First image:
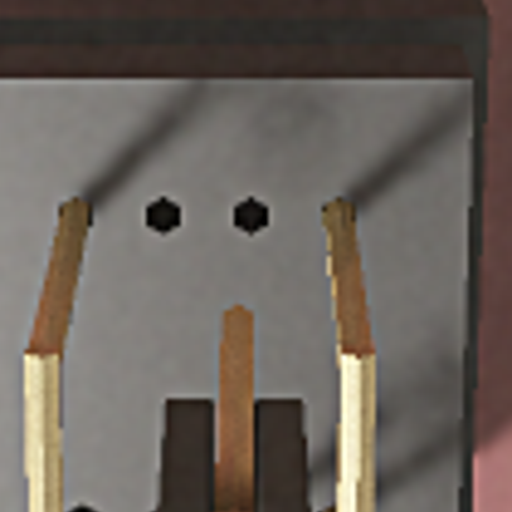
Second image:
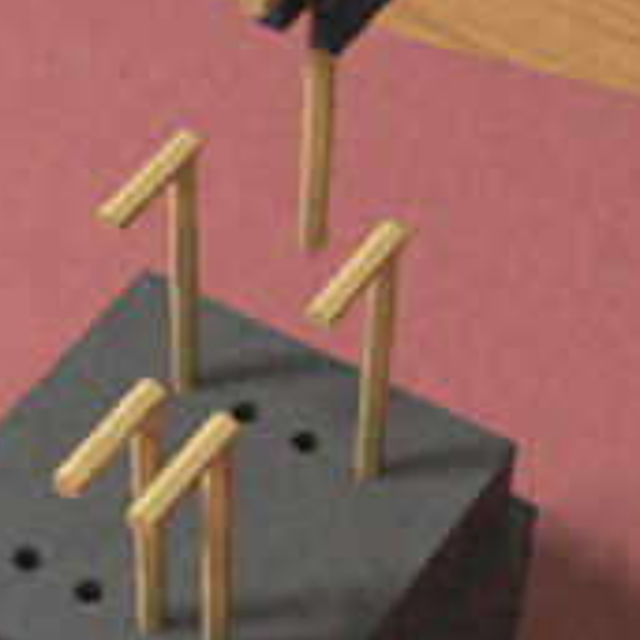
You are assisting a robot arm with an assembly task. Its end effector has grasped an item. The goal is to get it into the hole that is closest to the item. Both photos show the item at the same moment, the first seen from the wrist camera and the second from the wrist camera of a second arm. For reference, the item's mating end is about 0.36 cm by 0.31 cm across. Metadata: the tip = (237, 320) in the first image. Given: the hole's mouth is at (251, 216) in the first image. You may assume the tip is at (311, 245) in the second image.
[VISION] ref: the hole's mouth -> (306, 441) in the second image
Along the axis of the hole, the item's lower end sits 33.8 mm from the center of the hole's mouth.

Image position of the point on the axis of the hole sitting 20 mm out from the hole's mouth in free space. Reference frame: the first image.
(251, 282)
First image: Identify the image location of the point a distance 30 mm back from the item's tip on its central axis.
(235, 453)
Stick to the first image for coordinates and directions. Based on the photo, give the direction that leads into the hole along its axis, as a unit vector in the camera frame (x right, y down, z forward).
[0.00, -0.30, 0.95]
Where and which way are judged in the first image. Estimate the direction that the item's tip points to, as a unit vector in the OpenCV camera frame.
[0.01, -0.27, 0.96]
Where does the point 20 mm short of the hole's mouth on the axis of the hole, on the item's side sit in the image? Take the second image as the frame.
(311, 336)
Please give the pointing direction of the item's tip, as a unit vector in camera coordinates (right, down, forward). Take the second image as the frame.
[-0.06, 0.58, 0.81]
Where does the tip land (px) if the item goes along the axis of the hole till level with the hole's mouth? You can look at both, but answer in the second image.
(303, 430)
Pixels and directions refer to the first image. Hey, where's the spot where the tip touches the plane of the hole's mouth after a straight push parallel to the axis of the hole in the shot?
(238, 202)
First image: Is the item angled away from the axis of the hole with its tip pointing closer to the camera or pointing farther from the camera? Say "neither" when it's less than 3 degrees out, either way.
neither
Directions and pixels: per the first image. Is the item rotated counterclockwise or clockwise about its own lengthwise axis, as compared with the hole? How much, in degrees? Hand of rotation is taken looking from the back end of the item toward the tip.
Hard to tell from this view: probably between 31 degrees clockwise and 7 degrees counterclockwise. A closer look or another angle would help.
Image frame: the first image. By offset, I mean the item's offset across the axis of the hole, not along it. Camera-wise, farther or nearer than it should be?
Nearer
